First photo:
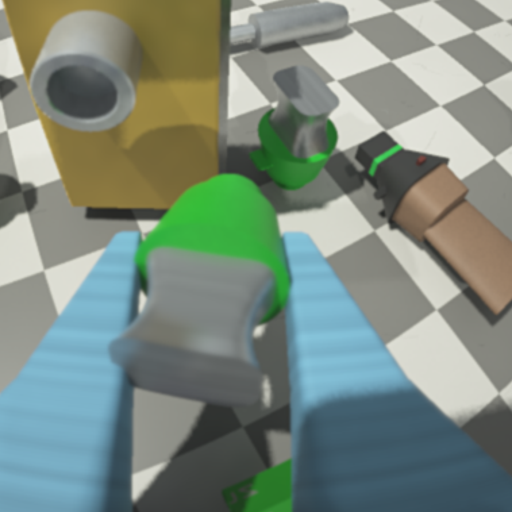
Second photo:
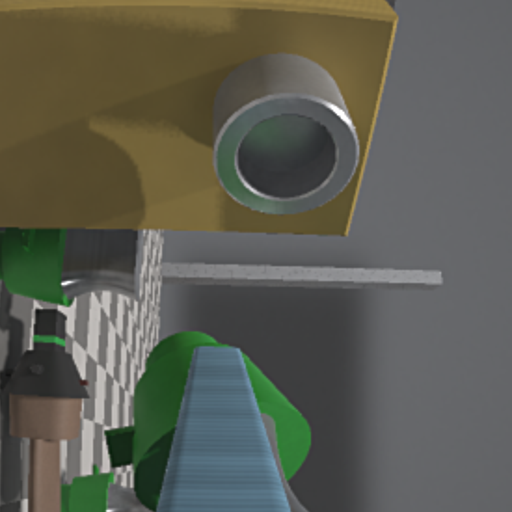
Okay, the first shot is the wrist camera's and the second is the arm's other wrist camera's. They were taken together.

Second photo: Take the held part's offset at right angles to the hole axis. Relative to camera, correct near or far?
Near
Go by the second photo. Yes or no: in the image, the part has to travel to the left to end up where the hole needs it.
No
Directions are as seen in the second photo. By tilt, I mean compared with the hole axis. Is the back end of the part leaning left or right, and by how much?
Right, 17.5°
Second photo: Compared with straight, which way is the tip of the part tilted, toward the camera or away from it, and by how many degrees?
Away from the camera, 10.0°
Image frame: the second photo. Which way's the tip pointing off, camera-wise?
Away from the camera.
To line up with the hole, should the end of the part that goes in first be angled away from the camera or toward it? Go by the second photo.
toward
